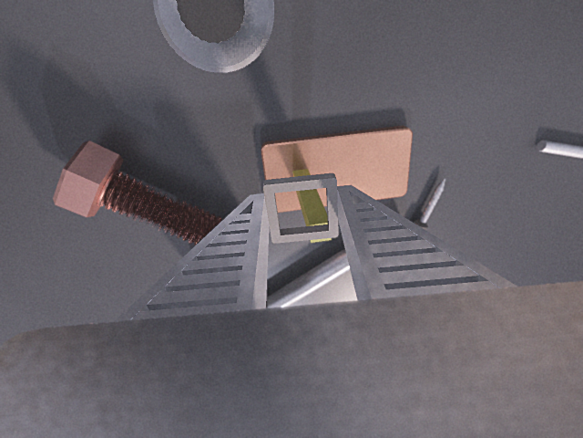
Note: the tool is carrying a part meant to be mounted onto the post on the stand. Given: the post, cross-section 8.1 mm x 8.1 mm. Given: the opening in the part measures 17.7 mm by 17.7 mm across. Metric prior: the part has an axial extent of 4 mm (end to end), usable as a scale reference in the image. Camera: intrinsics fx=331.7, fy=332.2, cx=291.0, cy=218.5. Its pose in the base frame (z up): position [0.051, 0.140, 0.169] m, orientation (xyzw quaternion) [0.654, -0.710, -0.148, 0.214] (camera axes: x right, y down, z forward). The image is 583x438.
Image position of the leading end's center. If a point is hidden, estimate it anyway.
(301, 206)

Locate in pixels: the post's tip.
(320, 232)

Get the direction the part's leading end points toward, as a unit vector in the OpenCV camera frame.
[-0.03, -0.56, 0.83]

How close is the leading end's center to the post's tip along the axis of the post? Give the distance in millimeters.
1.9 mm

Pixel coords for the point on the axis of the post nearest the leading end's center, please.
(321, 235)

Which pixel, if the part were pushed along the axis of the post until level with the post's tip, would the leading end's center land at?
(301, 204)

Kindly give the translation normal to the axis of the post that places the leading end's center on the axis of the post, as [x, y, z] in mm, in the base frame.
[-13.1, -7.0, 0.0]

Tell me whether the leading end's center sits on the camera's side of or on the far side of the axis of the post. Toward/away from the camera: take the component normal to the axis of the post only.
Camera's side

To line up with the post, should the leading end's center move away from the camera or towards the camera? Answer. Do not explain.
Away

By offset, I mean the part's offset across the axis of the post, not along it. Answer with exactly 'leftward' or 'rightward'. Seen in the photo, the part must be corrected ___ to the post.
rightward

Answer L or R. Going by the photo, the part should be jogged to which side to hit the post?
R

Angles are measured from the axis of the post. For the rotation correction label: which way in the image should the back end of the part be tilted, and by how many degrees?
Right, 5.7°

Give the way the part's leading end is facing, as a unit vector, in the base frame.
[0.07, -0.08, -0.99]

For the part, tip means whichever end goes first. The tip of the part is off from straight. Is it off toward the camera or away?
toward

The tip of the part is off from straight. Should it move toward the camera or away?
away

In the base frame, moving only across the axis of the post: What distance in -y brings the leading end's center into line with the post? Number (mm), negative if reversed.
7.0
